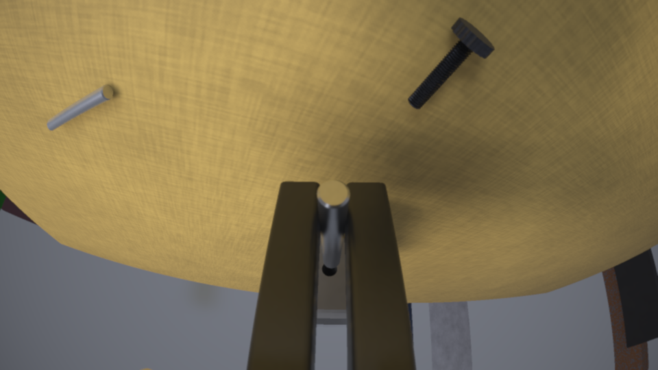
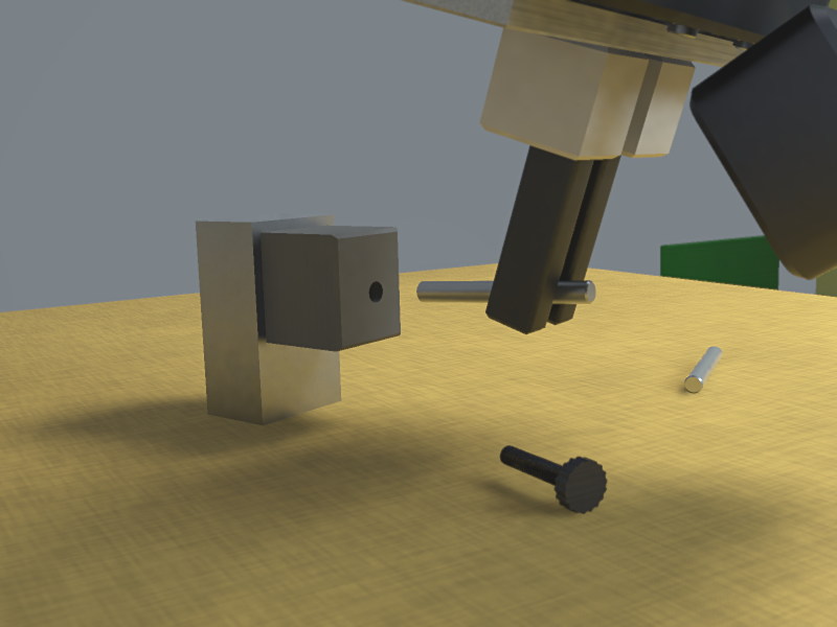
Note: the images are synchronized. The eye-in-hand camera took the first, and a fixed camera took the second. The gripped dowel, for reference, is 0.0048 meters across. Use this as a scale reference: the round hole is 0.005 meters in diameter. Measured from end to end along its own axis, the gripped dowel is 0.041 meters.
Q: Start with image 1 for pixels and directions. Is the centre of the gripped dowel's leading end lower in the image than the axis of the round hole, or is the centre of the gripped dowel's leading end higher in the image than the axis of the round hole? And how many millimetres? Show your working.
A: Leading end at (331, 260), round hole at (329, 269)
Gap along the axis ≈ 13.4 mm
Pushed straight in, it lands at (329, 271)
Its miss has a component of 2.6 px down in the image
Scale that way ≈ 2.95 px/mm
Offset = 2.6 / 2.95 = 0.9 mm
=> 0.9 mm lower

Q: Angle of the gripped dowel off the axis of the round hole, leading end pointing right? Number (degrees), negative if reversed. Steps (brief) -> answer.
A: Leading end at (331, 260)
30 mm back along its center line: (332, 221)
If it were straight, that would be at (339, 213)
The difference has a component of 7.0 px left
At about 5.5 px/mm, that's 7.0 / 5.5 = 1.3 mm
Its tail end leans asin(1.3 / 30) = 2° that way, so its leading end points right
=> 2

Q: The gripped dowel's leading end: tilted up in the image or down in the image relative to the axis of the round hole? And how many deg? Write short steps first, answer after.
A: Leading end at (331, 260)
30 mm back along its center line: (332, 221)
If it were straight, that would be at (339, 213)
The difference has a component of 7.6 px down in the image
At about 4.98 px/mm, that's 7.6 / 4.98 = 1.5 mm
Its tail end leans asin(1.5 / 30) = 3° that way, so its leading end points up in the image
=> 3 degrees up
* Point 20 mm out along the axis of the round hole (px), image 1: (332, 249)
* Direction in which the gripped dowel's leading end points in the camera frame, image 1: [0.00, 0.48, 0.88]
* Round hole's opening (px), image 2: (375, 292)
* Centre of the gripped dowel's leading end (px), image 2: (421, 291)
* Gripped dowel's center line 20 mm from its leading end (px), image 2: (499, 291)
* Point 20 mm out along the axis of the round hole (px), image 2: (445, 297)
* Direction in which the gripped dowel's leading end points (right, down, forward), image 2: [-0.82, -0.02, 0.58]
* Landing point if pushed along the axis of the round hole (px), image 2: (375, 288)

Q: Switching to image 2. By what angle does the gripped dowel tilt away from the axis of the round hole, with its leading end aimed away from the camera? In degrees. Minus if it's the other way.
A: -2
